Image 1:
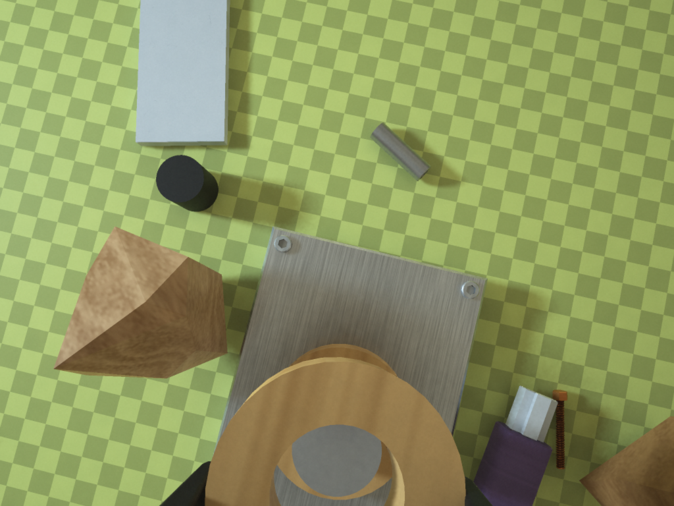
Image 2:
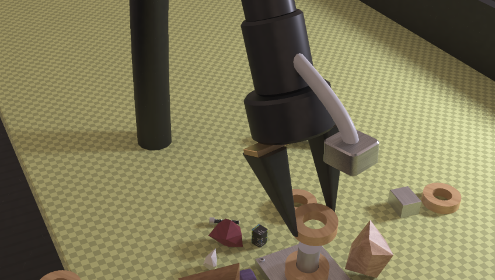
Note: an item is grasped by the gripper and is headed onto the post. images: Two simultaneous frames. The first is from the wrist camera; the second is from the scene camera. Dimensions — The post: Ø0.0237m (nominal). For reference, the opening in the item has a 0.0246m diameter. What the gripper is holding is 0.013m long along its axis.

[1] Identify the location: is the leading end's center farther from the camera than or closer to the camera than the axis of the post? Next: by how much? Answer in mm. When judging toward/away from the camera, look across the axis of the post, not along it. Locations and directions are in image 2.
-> closer, 2 mm

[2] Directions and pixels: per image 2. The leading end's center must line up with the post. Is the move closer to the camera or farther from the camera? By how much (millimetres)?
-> farther, 2 mm

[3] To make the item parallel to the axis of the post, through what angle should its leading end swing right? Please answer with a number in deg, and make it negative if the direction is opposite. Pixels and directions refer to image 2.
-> -0.8
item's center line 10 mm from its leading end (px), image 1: (336, 490)

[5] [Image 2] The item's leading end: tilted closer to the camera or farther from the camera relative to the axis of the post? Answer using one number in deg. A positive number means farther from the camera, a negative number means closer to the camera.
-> 6.1

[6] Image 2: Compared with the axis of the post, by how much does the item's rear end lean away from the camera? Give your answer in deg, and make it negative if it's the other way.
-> -6.1
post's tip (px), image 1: (336, 449)
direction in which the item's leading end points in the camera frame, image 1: [-0.07, 0.15, 0.99]
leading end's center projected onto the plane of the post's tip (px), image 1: (336, 435)
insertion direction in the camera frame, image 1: [0.03, 0.09, 1.00]
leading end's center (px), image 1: (333, 473)
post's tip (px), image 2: (309, 246)
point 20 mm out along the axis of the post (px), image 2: (310, 231)
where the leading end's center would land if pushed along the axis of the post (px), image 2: (311, 248)
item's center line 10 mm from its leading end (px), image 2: (314, 221)
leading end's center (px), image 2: (314, 228)
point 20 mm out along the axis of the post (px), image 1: (334, 478)
